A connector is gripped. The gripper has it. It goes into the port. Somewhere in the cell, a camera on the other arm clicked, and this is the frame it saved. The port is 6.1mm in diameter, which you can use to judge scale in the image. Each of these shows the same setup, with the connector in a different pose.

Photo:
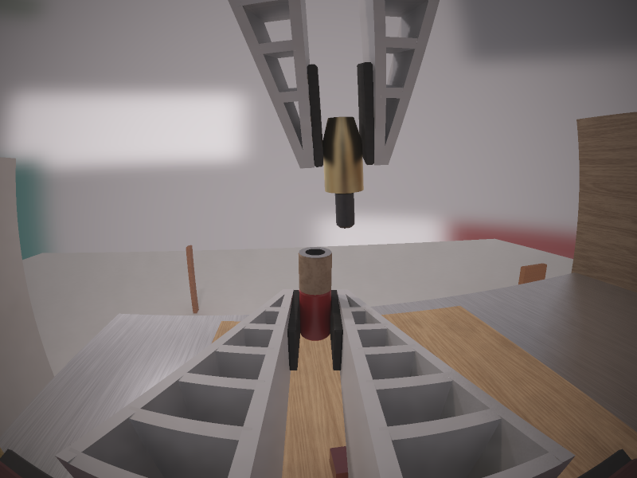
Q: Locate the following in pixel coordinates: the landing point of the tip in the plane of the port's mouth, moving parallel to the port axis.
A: (344, 252)

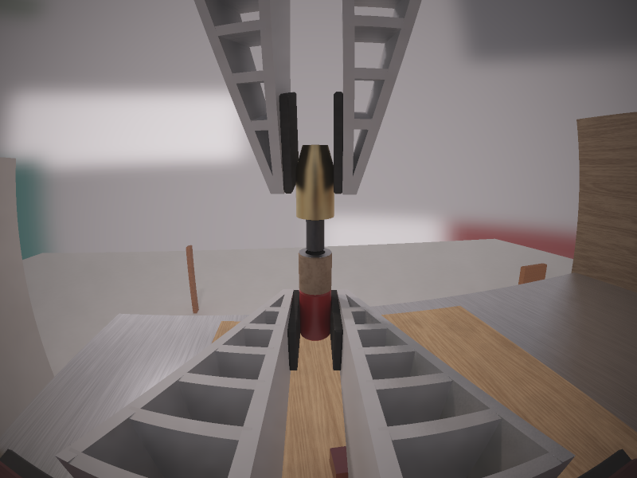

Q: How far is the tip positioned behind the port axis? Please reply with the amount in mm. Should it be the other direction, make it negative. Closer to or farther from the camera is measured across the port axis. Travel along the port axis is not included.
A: 0

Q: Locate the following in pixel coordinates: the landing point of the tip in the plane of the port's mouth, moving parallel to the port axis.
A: (315, 252)
